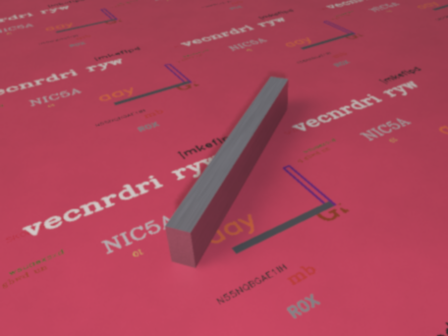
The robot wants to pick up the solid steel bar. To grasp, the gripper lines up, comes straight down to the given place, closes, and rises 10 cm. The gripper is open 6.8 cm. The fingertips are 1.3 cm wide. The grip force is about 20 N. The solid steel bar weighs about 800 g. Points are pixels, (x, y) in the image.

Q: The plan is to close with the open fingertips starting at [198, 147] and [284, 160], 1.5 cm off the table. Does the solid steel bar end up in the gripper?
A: Yes.
